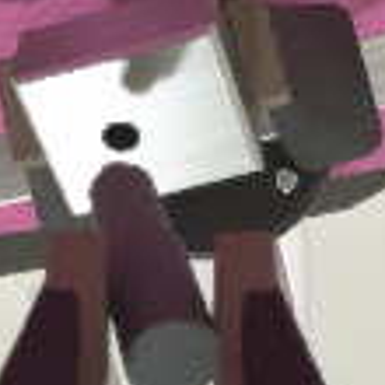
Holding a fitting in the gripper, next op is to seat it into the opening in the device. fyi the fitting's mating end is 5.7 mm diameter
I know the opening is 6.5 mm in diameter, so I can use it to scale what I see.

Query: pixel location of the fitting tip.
(116, 175)

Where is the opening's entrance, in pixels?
(120, 136)

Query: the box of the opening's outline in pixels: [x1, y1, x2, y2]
[100, 119, 141, 153]

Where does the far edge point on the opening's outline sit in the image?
(119, 153)

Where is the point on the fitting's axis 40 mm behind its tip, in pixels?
(163, 326)

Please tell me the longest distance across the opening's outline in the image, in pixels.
41 px

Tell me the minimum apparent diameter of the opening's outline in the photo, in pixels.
33 px

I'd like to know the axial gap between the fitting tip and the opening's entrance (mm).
12.1 mm

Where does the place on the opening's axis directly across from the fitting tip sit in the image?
(117, 181)

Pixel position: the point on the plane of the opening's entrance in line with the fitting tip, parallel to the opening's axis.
(119, 130)

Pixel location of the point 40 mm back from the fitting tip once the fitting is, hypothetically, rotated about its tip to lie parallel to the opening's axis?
(103, 367)

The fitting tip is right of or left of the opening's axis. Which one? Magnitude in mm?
Left, 0.3 mm

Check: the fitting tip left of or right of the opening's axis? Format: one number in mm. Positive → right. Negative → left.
-0.3

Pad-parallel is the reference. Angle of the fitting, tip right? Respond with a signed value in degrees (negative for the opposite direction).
-10

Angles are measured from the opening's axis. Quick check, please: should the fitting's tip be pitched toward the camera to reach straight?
Yes

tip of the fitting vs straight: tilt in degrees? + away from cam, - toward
+10°

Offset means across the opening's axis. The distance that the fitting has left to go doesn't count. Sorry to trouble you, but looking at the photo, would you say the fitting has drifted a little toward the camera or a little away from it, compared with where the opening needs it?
toward

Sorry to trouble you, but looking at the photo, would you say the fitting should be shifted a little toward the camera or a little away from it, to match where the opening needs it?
away

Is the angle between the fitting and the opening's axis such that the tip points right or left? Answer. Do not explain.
Left

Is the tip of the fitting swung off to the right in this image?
No.
